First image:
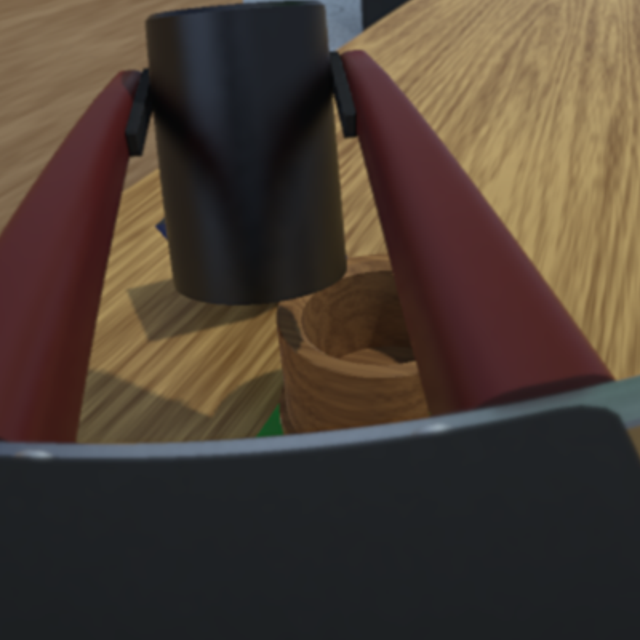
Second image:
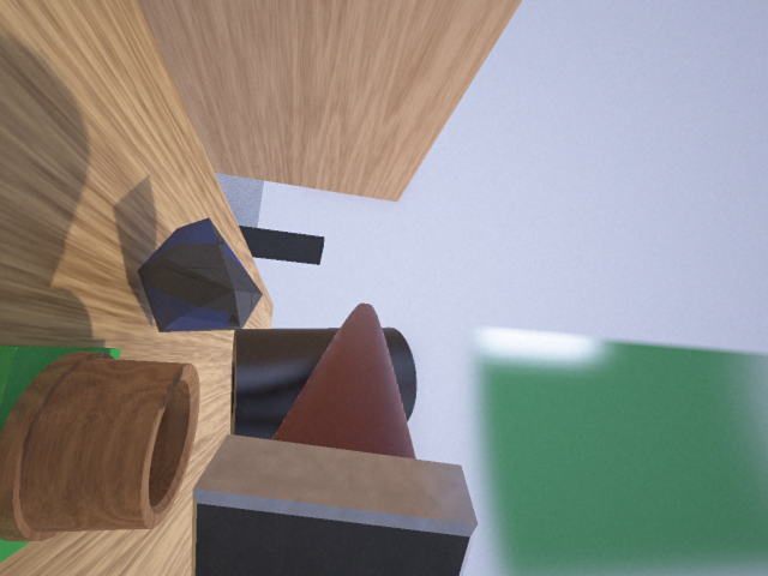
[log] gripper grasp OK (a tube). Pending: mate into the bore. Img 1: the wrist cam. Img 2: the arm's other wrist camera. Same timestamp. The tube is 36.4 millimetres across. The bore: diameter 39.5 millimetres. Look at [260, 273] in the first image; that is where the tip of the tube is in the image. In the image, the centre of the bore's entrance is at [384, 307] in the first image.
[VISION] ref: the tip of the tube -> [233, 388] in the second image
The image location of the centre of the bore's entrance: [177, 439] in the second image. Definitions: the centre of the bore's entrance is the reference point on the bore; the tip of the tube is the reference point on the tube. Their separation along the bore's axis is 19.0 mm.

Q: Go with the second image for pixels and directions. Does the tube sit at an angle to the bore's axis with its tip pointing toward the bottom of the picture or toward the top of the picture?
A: down
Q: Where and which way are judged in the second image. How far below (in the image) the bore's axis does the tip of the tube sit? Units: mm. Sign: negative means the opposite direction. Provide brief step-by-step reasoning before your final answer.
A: Tip at [233, 388], bore at [177, 439]
Gap along the axis ≈ 19.0 mm
Pushed straight in, it lands at [164, 385]
Its miss has a component of 53.9 px toward the top of the picture
Scale that way ≈ 3.41 px/mm
Offset = 53.9 / 3.41 = 15.8 mm
=> -15.8
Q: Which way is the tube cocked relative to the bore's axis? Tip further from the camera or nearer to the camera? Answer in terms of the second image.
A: nearer
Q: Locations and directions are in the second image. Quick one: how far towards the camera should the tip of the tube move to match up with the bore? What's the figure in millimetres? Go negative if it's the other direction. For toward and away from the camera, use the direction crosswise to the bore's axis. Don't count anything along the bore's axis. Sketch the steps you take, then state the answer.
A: The second image: tip at [233, 388], bore at [177, 439]
The first image: tip at [260, 273], bore at [384, 307]
Let g be the gap along the axis, d the offset away from the second image's camera, and s the offset downward in the second image
s ≈ -15.8 mm
In the second image it looks 12.1 mm out along the axis: 0.97 g + 0.25 d + 0.01 s = 12.1
In the first image it looks -25.4 mm across the axis (right is positive): 0.48 d + 0.88 s = -25.4
Solving: g = 18.8 mm, d = -24.0 mm
=> -24.0
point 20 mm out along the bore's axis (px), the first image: [381, 233]
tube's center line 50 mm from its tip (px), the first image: [236, 32]
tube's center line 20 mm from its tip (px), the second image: [298, 383]
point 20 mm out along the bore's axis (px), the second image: [238, 440]
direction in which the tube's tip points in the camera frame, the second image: [-0.91, -0.04, -0.42]
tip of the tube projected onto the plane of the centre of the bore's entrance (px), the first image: [269, 345]
